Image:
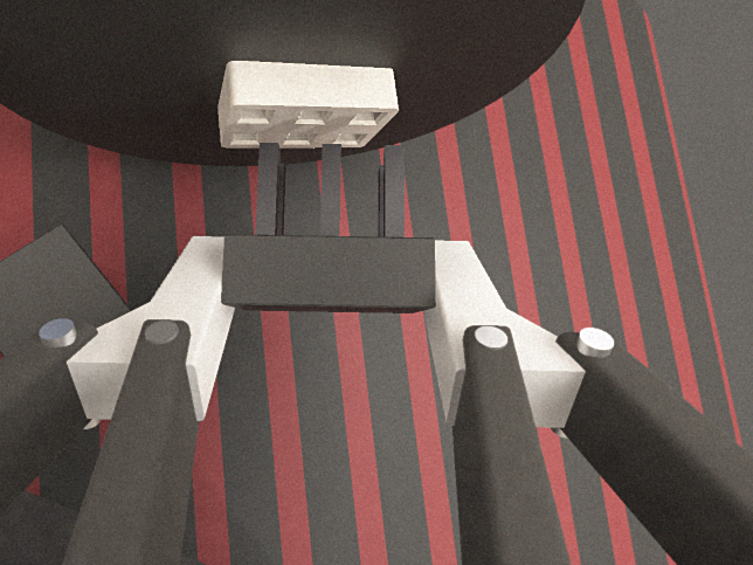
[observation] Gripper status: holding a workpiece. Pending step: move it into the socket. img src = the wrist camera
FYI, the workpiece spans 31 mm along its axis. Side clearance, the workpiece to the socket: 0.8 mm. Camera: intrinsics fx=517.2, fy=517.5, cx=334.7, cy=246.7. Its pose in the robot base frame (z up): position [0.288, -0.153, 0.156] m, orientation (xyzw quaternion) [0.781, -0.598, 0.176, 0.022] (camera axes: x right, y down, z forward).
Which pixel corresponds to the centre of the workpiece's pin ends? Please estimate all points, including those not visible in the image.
x=332, y=157
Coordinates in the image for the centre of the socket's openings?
x=306, y=129
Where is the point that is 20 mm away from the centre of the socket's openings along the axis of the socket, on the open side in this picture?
x=316, y=219
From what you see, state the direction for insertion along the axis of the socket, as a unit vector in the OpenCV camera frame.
[-0.11, -0.98, 0.15]
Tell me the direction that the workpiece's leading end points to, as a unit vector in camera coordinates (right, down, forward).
[0.02, -0.99, 0.16]
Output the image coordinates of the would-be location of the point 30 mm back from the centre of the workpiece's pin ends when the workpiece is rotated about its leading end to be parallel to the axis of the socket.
x=349, y=303
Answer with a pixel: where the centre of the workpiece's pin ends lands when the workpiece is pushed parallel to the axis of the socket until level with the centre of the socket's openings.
x=327, y=118
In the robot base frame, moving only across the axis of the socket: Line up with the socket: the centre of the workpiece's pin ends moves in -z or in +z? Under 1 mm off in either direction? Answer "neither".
-z
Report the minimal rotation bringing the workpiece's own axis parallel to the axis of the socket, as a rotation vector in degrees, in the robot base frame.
[0, 1, 7]
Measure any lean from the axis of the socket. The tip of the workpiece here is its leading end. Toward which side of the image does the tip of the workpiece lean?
Right
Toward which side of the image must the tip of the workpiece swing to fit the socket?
Left
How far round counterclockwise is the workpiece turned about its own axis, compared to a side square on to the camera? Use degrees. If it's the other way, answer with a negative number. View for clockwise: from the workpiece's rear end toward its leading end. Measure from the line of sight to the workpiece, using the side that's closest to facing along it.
1
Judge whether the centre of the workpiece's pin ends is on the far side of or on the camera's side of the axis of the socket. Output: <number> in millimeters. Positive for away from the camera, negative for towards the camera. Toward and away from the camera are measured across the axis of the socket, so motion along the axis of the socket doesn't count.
-4
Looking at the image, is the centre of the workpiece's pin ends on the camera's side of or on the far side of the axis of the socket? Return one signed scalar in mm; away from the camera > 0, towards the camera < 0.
-4
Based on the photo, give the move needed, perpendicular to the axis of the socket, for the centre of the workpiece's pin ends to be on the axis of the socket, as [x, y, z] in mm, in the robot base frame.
[-1.0, 2.8, -5.6]
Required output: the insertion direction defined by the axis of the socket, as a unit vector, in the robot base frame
[0.94, 0.35, 0.00]
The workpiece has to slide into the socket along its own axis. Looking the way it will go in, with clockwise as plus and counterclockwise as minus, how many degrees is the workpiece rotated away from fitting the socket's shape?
-18°
